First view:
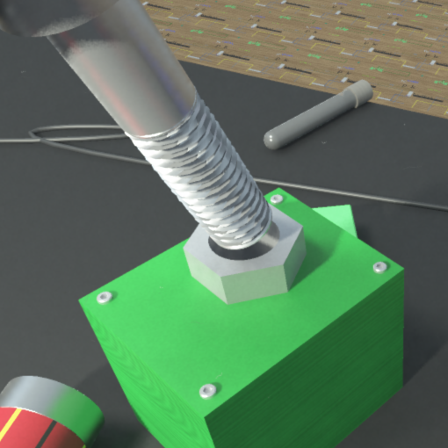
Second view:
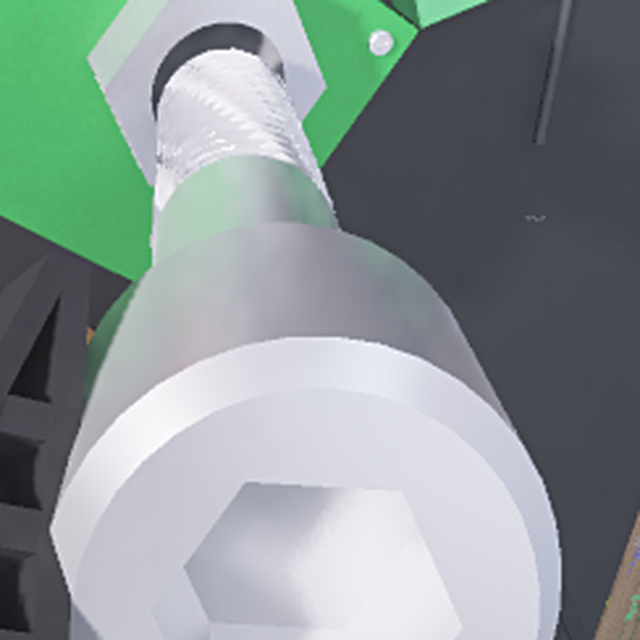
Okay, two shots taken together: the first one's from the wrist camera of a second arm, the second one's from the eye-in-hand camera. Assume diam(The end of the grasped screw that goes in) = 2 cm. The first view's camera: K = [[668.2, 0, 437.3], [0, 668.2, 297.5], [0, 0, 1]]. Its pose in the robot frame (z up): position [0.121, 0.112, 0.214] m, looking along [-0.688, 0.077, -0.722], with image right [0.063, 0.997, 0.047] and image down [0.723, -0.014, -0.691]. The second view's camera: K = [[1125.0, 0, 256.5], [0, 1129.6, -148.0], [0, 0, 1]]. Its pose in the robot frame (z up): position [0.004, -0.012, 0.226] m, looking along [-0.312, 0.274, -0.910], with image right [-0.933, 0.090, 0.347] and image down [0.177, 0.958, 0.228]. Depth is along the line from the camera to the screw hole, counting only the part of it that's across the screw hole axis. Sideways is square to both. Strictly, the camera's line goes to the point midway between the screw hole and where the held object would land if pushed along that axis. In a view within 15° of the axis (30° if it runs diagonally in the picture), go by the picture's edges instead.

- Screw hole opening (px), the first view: (244, 236)
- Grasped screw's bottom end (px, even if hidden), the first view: (242, 223)
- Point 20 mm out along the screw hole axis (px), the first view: (233, 183)
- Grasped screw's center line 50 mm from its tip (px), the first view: (154, 101)
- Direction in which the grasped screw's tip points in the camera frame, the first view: [0.15, 0.47, 0.87]
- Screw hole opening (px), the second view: (219, 88)
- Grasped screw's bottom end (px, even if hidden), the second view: (224, 113)
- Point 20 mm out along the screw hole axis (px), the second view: (265, 149)
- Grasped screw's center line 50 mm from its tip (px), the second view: (247, 251)
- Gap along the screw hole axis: 6.6 mm
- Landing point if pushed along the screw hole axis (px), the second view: (210, 94)
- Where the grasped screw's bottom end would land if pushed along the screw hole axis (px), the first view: (245, 239)
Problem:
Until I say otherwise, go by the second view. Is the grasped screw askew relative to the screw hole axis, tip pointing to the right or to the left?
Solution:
Right
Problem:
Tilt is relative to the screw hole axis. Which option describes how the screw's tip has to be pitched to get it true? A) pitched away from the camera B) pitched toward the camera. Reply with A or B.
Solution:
B
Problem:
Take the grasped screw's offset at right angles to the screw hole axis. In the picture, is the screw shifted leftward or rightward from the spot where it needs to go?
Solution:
It's shifted leftward.
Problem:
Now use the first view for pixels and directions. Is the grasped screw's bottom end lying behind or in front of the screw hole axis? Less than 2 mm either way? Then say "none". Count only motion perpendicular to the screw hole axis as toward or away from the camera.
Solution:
none
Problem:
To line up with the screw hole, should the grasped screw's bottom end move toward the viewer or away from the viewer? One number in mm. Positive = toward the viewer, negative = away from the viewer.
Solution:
-1.6
